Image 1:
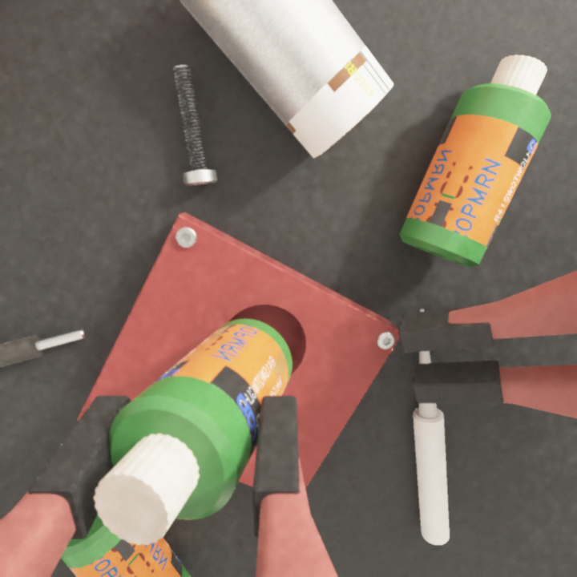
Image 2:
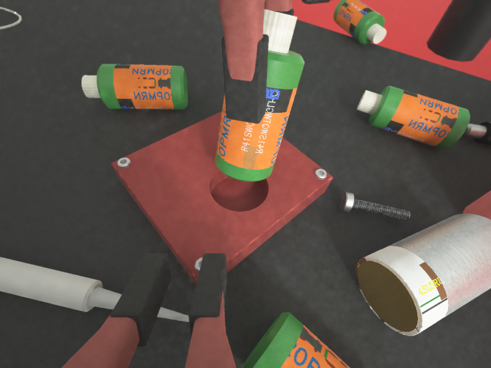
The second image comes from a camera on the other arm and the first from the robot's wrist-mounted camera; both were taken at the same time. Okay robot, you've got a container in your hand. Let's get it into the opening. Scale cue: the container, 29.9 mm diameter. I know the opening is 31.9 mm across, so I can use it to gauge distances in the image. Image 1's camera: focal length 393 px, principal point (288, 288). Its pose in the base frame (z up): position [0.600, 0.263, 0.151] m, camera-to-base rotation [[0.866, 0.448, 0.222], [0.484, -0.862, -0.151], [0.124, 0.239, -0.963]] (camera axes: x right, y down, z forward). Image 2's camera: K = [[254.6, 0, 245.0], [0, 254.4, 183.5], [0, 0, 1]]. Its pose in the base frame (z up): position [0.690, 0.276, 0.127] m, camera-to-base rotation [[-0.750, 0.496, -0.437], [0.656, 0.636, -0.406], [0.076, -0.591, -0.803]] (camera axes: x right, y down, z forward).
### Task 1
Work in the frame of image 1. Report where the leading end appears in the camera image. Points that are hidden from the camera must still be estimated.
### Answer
(250, 358)

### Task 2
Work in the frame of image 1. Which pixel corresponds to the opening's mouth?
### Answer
(263, 346)

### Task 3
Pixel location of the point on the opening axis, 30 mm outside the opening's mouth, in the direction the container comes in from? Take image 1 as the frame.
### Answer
(270, 384)

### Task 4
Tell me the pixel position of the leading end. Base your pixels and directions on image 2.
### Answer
(243, 167)

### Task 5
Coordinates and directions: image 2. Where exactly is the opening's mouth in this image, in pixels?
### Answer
(239, 185)

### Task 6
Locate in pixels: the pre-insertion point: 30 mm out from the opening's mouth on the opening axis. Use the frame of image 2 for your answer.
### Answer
(243, 146)

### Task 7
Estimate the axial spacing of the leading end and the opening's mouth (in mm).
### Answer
9.9

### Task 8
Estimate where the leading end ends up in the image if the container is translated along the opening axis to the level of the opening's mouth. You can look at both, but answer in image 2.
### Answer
(241, 179)

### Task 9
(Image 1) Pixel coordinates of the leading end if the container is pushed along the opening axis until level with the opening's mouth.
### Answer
(250, 347)

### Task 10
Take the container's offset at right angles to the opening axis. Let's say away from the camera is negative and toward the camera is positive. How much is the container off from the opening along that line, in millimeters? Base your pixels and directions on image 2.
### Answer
-4.9 mm

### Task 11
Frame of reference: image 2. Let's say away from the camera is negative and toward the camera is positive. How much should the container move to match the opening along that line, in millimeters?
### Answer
+4.9 mm

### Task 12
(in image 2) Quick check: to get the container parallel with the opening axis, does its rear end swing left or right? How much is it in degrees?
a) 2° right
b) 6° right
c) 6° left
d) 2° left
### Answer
c

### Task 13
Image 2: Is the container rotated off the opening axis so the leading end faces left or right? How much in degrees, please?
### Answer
6° left

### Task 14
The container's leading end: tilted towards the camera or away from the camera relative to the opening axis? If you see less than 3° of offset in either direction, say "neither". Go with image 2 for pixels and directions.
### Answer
Towards

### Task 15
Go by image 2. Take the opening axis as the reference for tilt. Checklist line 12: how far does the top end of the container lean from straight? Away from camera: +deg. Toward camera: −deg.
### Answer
19°
